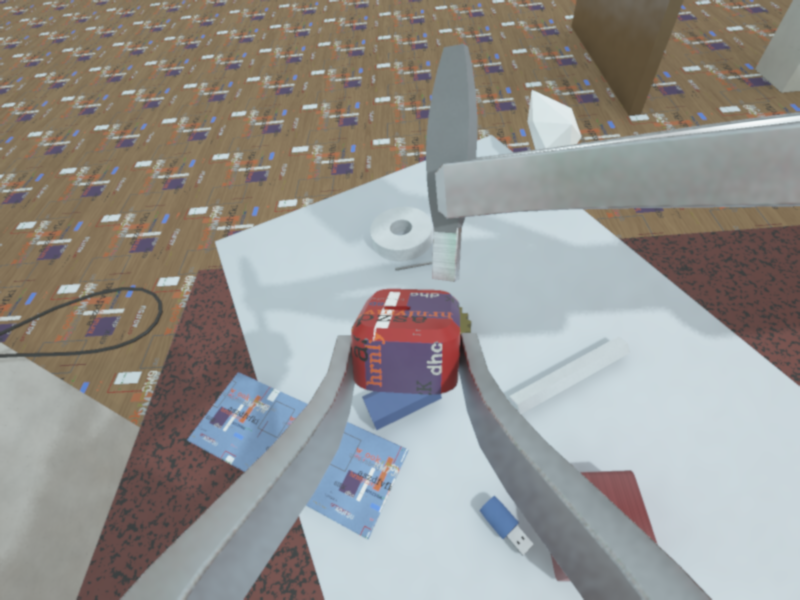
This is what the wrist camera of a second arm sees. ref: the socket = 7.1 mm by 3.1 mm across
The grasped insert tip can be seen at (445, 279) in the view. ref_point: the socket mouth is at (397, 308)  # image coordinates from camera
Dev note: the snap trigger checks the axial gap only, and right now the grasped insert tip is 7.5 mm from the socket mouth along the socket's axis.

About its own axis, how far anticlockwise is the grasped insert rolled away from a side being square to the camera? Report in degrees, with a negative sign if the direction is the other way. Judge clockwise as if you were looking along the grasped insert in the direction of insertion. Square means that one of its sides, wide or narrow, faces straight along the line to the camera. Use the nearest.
-26

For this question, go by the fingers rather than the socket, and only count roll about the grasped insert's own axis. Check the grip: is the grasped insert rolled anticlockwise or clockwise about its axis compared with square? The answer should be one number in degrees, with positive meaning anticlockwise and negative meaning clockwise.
-25

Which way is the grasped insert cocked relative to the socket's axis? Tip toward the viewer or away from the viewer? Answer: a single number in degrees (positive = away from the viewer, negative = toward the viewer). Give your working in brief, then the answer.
Tip at (445, 279)
50 mm back along its center line: (455, 66)
If it were straight, that would be at (451, 60)
The difference has a component of 4.9 px away from the viewer
At about 0.86 px/mm, that's 4.9 / 0.86 = 5.7 mm
Its back end leans asin(5.7 / 50) = 7° that way, so its tip points toward the viewer
Final answer: -7

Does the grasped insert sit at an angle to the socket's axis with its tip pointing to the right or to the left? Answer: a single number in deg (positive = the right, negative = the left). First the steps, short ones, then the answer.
Tip at (445, 279)
50 mm back along its center line: (455, 66)
If it were straight, that would be at (451, 60)
The difference has a component of 5.6 px to the right
At about 4.49 px/mm, that's 5.6 / 4.49 = 1.2 mm
Its back end leans asin(1.2 / 50) = 1° that way, so its tip points to the left
Final answer: -1

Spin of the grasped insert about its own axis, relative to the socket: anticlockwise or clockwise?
clockwise

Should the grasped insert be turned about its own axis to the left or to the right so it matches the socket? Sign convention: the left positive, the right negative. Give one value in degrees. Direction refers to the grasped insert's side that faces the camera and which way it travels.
-25

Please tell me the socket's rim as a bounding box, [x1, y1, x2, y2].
[382, 305, 411, 310]

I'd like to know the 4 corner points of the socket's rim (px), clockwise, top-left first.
(384, 305), (411, 306), (409, 310), (382, 309)

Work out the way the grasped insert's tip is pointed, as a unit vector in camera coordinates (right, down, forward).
[-0.02, 0.97, 0.23]

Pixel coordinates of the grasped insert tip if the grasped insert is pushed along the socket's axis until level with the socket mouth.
(444, 306)

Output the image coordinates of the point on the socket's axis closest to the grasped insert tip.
(396, 280)
